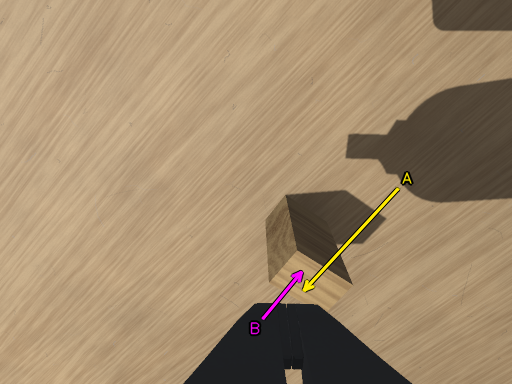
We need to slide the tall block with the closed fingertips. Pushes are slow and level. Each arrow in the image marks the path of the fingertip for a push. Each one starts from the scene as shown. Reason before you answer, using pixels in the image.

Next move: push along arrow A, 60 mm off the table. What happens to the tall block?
Center of mass: [302, 247]
Path: [397, 189] to [304, 289]
The push is 60 mm up, and the edge of the base is 11 mm past the center of mass.
Tipping takes table friction over about 0.2, and most tables have more.
Answer: It starts to tip over.

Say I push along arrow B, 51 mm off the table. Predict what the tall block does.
Center of mass: [302, 247]
Path: [263, 318] to [301, 272]
The push is 51 mm up, and the edge of the base is 11 mm past the center of mass.
Tipping takes table friction over about 0.2, and most tables have more.
Answer: It starts to tip over.
